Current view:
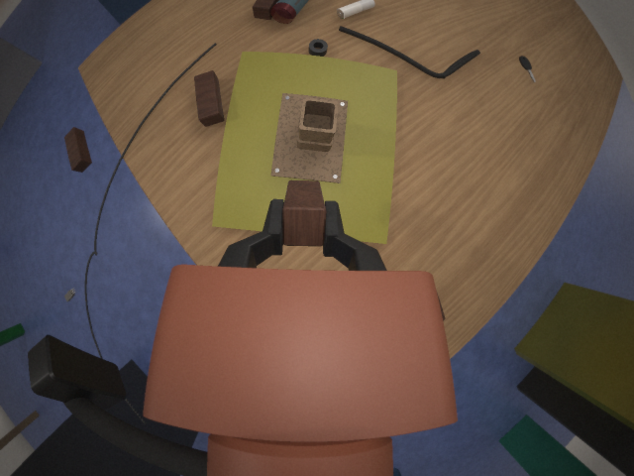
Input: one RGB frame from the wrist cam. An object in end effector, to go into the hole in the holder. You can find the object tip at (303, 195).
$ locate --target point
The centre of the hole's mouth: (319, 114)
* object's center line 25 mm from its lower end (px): (303, 208)
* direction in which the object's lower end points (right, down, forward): [-0.05, -0.46, 0.89]
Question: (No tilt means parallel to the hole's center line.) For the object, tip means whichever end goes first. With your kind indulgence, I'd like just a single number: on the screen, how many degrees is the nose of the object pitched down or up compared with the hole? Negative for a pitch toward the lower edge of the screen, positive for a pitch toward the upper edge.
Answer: +23°
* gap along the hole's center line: 10.1 mm
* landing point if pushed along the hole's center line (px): (303, 196)
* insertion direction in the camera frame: [-0.07, -0.07, 0.99]
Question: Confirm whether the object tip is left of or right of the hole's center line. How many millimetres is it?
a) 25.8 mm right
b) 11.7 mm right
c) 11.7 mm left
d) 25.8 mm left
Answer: c
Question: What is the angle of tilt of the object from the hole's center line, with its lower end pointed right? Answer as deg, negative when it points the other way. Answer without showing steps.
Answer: 1
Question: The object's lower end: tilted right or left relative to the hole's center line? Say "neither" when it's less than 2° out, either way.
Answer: neither
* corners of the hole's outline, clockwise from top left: (306, 100), (335, 103), (332, 130), (302, 126)
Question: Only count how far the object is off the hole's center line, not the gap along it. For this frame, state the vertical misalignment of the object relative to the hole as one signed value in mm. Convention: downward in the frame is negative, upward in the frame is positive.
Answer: -63.7 mm
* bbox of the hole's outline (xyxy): [302, 100, 335, 130]
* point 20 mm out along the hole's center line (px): (321, 104)
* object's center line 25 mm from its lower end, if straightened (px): (304, 191)
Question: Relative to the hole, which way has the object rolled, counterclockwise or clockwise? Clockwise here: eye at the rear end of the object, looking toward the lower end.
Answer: counterclockwise
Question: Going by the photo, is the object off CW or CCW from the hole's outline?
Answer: It's off 4° CCW.
